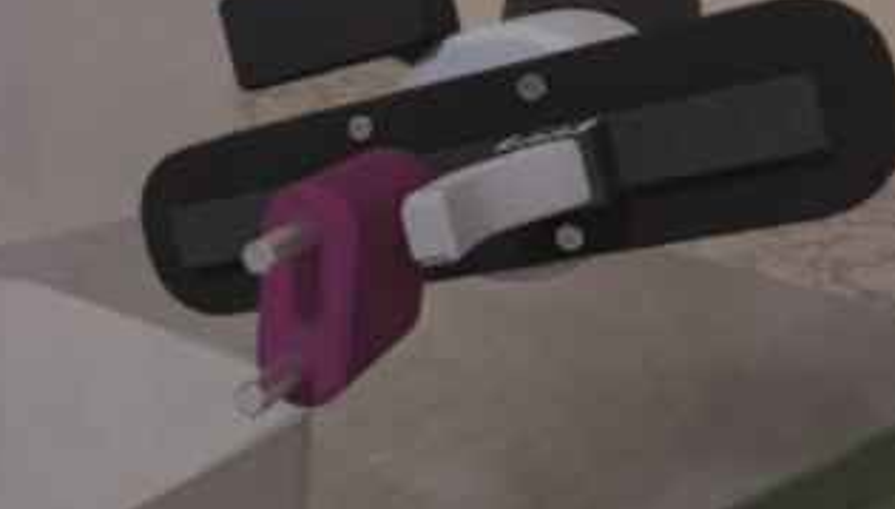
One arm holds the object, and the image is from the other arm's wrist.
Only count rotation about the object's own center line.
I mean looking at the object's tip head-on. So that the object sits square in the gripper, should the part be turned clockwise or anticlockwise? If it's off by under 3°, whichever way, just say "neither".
Anticlockwise
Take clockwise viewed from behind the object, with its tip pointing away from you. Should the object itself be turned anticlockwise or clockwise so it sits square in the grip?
Clockwise
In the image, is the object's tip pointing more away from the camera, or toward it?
Toward
